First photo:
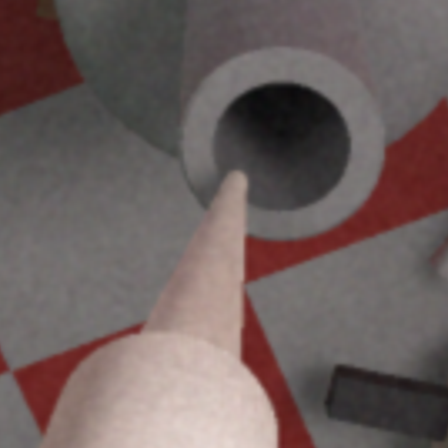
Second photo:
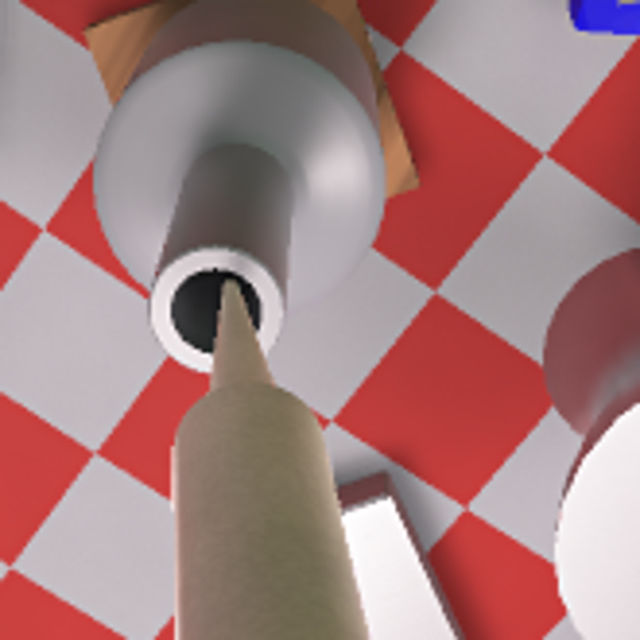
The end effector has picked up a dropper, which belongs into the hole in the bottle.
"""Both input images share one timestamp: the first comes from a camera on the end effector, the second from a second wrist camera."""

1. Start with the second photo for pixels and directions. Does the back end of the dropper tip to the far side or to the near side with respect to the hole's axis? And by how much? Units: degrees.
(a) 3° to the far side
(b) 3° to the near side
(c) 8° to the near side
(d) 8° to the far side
b
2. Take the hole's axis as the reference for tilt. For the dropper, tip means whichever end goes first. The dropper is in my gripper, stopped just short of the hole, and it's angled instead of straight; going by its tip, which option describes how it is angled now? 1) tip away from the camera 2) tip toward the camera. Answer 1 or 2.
1
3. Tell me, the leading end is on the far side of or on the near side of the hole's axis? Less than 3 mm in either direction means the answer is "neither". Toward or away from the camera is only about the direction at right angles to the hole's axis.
Near side
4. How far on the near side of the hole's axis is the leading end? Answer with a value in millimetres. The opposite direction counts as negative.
4.2
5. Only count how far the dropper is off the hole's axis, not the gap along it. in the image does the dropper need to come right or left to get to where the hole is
left
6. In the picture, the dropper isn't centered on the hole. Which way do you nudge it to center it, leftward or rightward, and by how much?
Leftward, 1.2 mm
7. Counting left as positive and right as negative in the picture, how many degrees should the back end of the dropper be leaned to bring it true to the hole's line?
5°
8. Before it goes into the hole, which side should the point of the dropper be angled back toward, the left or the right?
It should be angled back toward the right.
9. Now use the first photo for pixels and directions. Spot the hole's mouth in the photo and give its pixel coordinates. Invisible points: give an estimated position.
(281, 147)
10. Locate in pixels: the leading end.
(236, 181)
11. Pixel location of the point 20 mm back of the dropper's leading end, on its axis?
(210, 272)
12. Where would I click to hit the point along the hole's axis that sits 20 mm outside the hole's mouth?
(287, 239)
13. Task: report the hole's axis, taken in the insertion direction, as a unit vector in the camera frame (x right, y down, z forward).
[0.07, -0.31, 0.95]
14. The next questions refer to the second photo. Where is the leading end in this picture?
(230, 287)
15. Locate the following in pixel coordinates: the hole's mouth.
(216, 312)
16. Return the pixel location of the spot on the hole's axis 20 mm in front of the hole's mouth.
(204, 378)
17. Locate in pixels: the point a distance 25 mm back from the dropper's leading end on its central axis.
(239, 363)
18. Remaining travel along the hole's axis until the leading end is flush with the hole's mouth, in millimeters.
1.8 mm
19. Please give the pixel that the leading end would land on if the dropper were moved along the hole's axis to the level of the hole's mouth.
(231, 282)
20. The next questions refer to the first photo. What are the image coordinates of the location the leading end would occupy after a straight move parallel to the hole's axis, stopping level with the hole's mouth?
(236, 173)
